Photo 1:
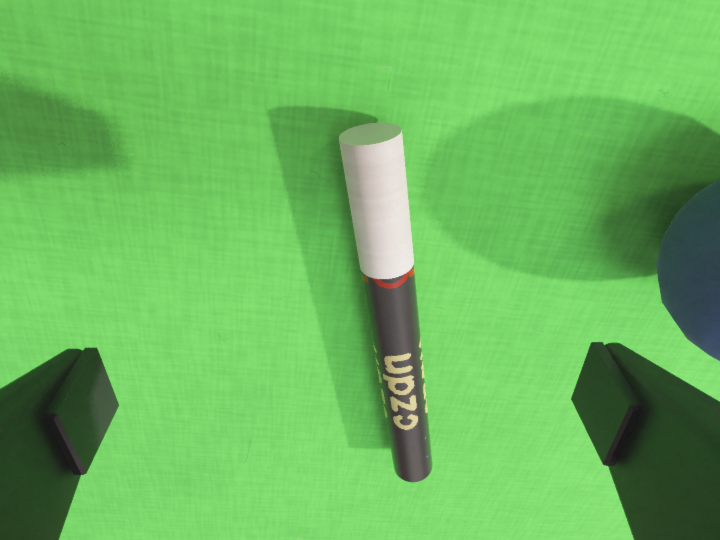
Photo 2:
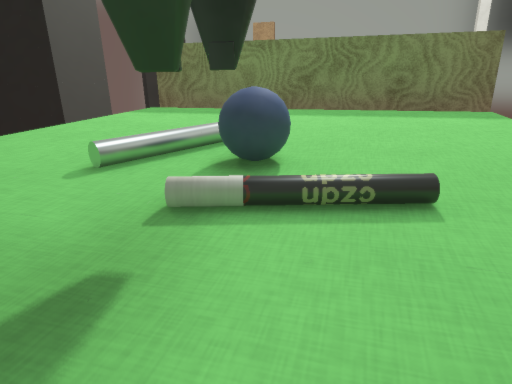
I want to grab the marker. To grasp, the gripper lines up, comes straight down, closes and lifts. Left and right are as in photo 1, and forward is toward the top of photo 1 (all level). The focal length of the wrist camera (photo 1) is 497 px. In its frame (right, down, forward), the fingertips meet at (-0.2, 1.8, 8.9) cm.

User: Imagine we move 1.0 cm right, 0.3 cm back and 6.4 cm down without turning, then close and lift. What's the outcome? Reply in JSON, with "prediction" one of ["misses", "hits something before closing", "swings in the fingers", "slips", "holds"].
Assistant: {"prediction": "holds"}
